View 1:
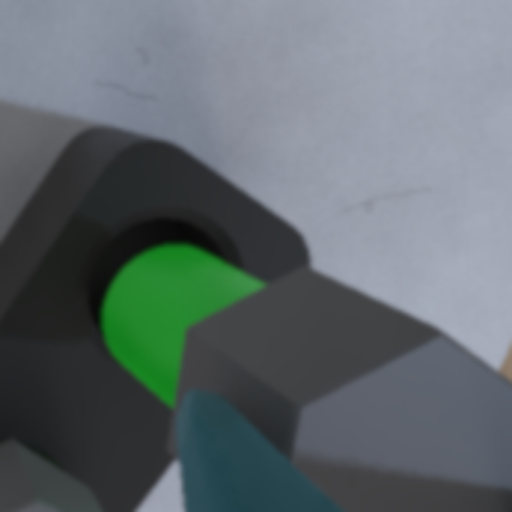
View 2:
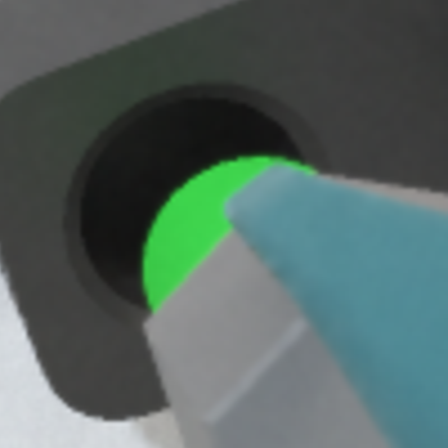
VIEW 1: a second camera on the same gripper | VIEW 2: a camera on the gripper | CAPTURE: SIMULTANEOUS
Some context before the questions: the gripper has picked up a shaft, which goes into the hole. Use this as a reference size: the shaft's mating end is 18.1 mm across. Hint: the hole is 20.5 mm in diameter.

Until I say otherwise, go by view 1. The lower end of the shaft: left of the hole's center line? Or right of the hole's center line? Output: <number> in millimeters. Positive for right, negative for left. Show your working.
Tip at [167, 312], hole at [161, 291]
Gap along the axis ≈ 12.1 mm
Pushed straight in, it lands at [146, 295]
Its miss has a component of 14.2 px left
Scale that way ≈ 6.99 px/mm
Offset = 14.2 / 6.99 = 2.0 mm
=> -2.0
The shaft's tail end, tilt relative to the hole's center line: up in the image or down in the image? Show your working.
Tip at [167, 312]
50 mm back along its center line: [356, 443]
If it were straight, that would be at [296, 413]
The difference has a component of 31.4 px down in the image
At about 10.03 px/mm, that's 31.4 / 10.03 = 3.1 mm
Its tail end leans asin(3.1 / 50) = 4° that way, so its tip points up in the image
=> Down
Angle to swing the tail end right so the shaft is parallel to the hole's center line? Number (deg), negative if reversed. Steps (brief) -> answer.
Tip at [167, 312]
50 mm back along its center line: [356, 443]
If it were straight, that would be at [296, 413]
The difference has a component of 66.0 px right
At about 10.35 px/mm, that's 66.0 / 10.35 = 6.4 mm
Its tail end leans asin(6.4 / 50) = 7° that way, so its tip points left
=> -7
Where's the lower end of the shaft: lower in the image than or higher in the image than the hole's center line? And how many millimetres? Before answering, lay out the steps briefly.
Tip at [167, 312], hole at [161, 291]
Gap along the axis ≈ 12.1 mm
Pushed straight in, it lands at [146, 295]
Its miss has a component of 4.1 px down in the image
Scale that way ≈ 6.98 px/mm
Offset = 4.1 / 6.98 = 0.6 mm
=> Lower, 0.6 mm
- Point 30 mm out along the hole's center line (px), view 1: [221, 336]
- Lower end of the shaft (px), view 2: [253, 264]
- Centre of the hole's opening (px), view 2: [198, 214]
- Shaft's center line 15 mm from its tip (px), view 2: [290, 301]
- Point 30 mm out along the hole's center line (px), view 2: [285, 329]
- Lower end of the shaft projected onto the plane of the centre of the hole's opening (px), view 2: [220, 222]
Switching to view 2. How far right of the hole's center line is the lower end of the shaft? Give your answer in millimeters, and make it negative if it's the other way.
2.0
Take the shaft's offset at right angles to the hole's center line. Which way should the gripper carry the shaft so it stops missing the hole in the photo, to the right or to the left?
It should carry it to the left.
